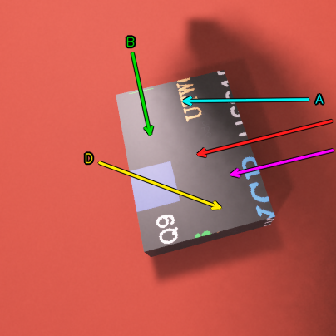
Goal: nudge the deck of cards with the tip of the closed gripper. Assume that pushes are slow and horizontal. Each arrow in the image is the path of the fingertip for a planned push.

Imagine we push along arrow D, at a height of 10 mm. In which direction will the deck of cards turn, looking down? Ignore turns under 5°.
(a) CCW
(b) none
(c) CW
a
